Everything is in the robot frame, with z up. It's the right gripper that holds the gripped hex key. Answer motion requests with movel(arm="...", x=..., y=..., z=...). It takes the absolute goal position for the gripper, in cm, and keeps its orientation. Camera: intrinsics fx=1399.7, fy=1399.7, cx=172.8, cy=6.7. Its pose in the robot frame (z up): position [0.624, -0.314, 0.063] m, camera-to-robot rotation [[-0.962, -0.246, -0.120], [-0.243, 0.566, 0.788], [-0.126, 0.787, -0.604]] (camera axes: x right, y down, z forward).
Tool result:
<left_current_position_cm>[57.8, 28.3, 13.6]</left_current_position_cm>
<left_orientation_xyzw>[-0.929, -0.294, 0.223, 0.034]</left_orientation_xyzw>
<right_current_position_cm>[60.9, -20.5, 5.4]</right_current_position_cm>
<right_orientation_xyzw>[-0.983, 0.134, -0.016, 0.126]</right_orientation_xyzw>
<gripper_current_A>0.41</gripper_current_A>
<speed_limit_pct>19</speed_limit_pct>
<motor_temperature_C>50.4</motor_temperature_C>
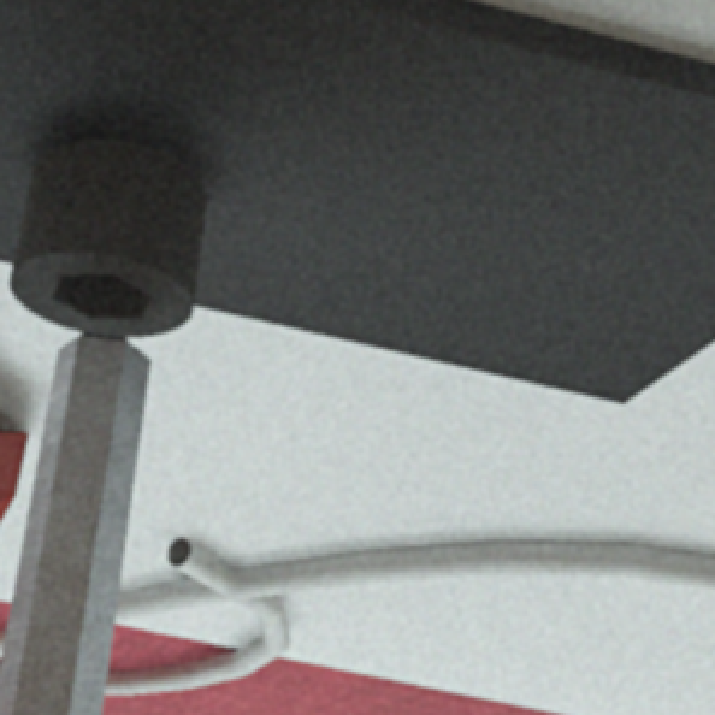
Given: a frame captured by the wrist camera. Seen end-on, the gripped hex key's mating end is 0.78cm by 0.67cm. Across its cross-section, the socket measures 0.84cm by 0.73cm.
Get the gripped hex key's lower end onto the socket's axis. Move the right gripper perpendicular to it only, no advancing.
movel(arm="right", x=61.0, y=-20.8, z=5.4)
